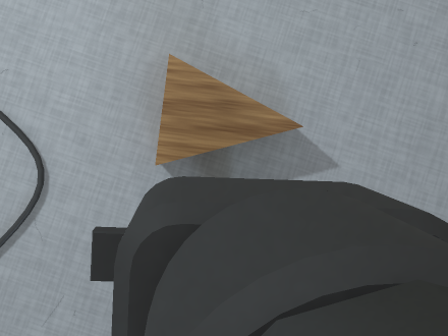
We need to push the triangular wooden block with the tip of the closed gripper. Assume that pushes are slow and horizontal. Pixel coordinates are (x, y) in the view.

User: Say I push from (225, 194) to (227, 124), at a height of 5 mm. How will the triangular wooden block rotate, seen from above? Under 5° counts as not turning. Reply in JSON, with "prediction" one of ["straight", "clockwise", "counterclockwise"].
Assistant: {"prediction": "counterclockwise"}
